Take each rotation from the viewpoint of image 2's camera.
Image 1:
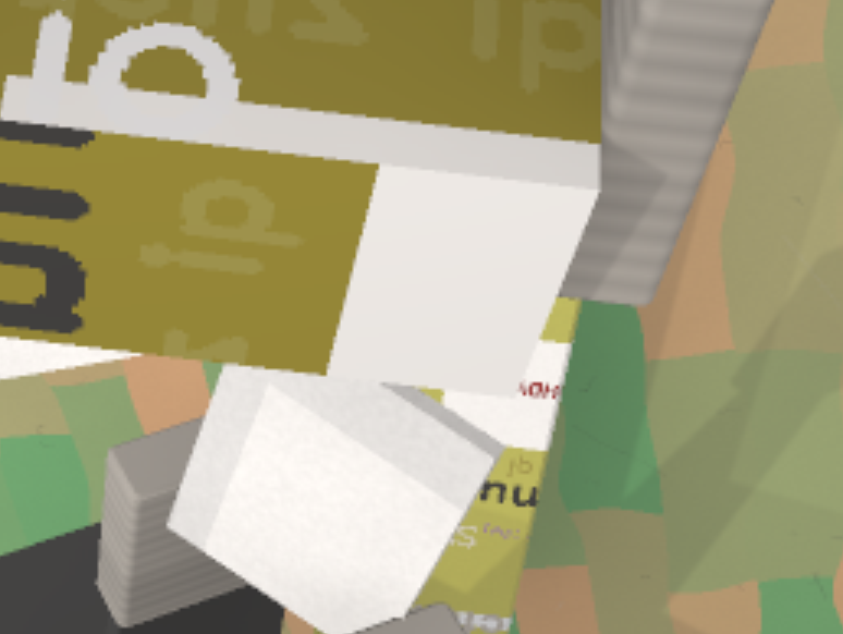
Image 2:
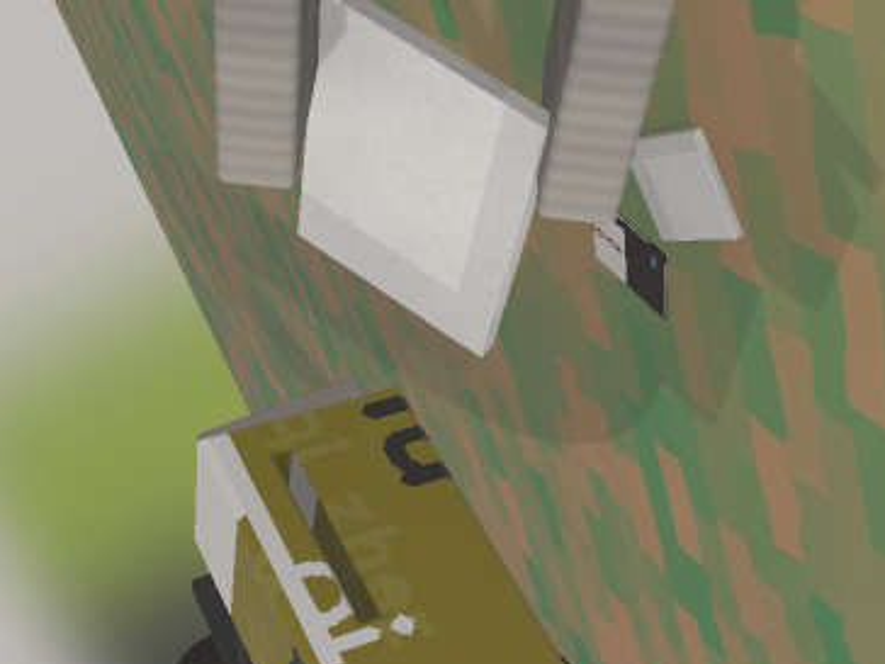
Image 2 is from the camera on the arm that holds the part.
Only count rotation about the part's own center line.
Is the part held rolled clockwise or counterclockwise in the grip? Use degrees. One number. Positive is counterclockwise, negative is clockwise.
-31
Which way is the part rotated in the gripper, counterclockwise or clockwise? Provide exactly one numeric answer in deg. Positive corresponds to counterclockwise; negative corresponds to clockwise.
-31
